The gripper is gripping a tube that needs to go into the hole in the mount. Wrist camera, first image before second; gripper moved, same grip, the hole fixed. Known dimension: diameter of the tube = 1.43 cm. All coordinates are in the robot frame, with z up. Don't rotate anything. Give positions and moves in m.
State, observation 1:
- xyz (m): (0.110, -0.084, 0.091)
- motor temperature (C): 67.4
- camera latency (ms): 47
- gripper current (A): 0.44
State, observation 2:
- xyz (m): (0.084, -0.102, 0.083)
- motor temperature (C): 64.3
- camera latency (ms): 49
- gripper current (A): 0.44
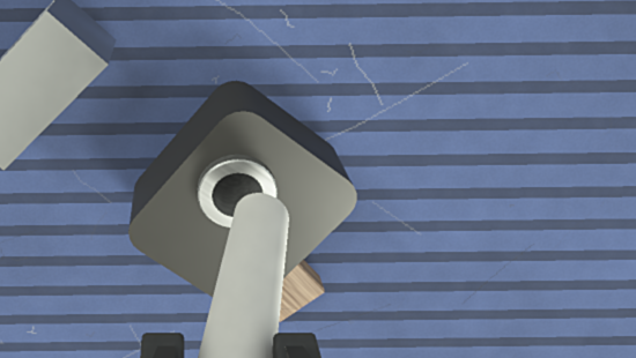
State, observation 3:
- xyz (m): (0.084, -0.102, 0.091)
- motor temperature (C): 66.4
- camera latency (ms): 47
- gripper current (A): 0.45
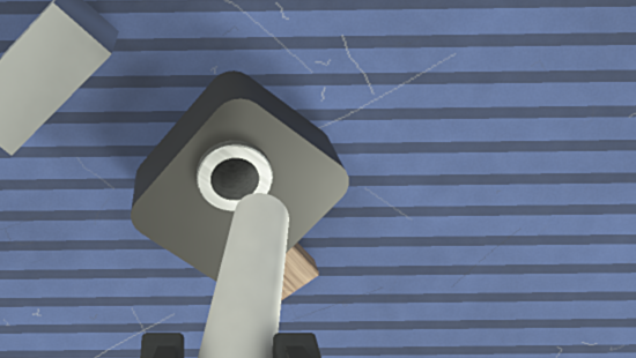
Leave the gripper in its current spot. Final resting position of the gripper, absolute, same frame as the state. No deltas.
(0.084, -0.102, 0.091)
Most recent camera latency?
47 ms
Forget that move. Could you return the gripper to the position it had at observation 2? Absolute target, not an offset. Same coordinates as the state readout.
(0.084, -0.102, 0.083)
